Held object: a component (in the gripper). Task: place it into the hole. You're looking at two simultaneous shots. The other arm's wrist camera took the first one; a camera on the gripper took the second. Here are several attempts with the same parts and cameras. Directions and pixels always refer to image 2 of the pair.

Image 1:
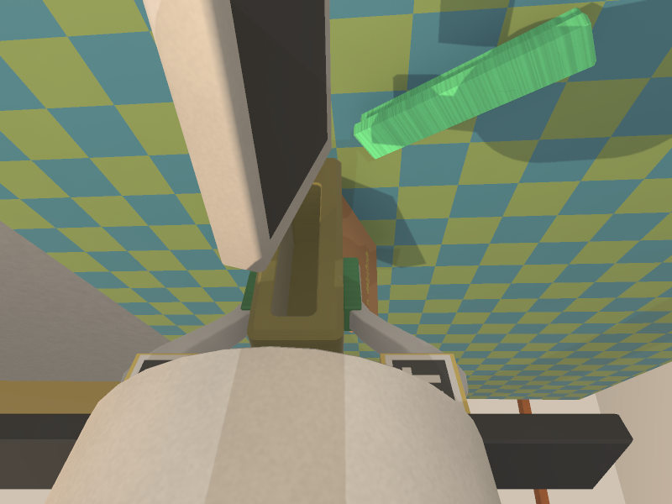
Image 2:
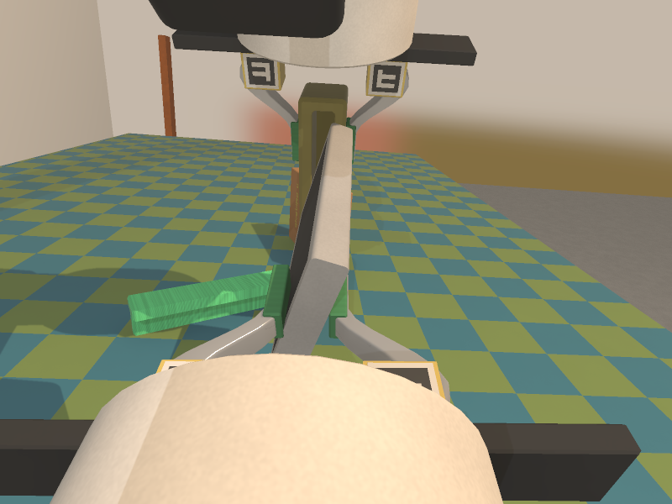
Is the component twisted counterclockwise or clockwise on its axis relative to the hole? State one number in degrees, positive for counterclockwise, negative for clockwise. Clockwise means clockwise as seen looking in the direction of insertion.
-16
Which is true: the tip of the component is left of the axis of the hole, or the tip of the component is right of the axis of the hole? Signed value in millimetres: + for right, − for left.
2.5
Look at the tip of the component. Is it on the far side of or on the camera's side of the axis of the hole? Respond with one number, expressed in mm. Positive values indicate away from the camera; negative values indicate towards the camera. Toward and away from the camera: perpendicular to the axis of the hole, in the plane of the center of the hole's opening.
-0.9
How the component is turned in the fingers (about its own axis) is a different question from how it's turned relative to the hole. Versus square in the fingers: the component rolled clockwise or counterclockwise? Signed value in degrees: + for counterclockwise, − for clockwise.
-19
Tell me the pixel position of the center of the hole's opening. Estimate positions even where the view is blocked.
[322, 162]
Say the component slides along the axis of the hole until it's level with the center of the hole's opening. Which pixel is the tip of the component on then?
[327, 162]

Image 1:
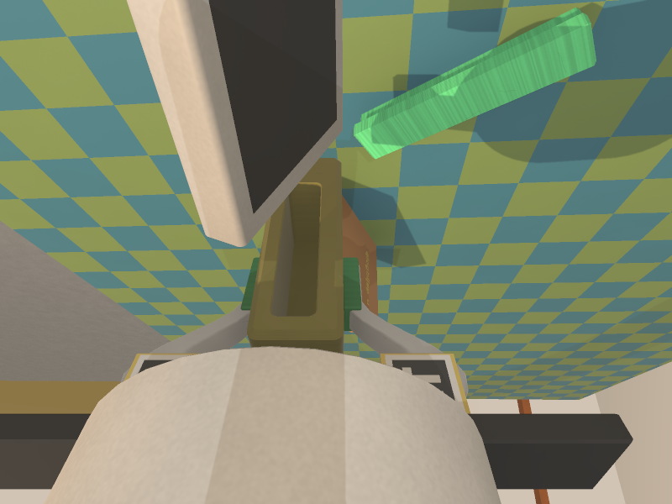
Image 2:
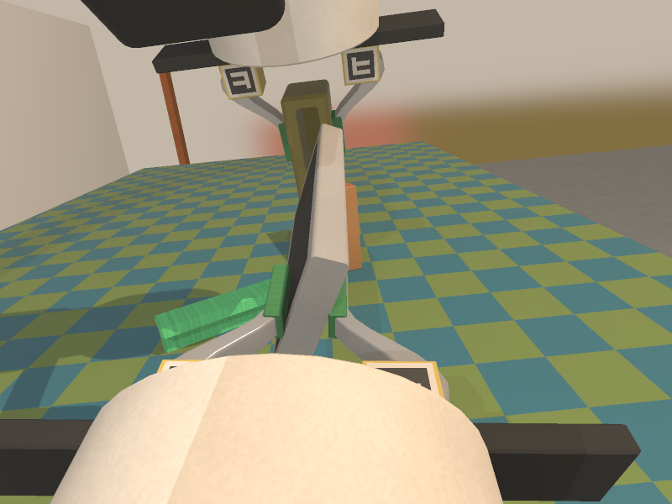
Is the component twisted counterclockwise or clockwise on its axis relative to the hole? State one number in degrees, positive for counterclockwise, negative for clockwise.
-24
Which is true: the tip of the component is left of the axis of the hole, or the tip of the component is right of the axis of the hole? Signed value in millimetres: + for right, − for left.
2.5
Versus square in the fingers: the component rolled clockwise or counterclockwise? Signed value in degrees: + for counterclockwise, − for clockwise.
-17
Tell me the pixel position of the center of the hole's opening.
[314, 158]
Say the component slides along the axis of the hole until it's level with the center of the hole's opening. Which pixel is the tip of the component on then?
[319, 158]

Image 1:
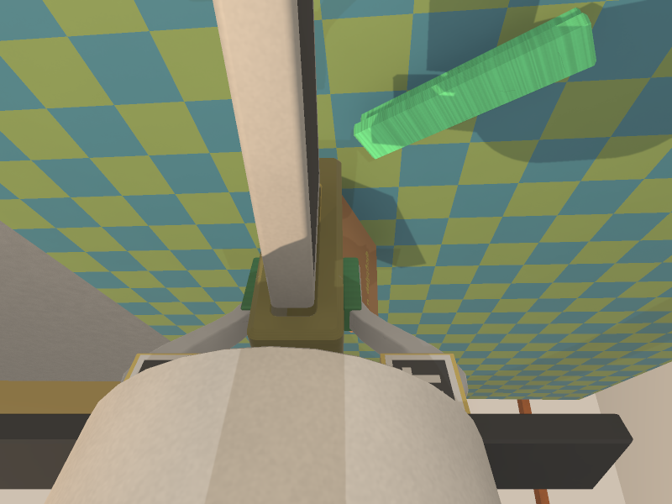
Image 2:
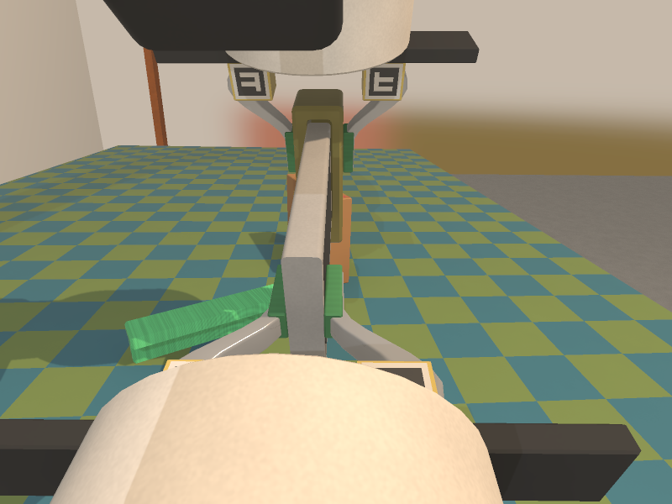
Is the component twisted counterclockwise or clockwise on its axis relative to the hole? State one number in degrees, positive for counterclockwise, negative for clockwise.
0
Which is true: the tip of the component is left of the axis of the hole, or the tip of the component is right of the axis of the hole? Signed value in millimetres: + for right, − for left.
0.0
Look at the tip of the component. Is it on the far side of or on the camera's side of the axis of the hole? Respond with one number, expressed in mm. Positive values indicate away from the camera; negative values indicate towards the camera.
0.0
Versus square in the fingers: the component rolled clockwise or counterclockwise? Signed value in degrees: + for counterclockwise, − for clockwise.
0
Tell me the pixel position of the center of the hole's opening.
[320, 173]
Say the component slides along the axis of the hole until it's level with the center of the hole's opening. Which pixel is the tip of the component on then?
[320, 173]
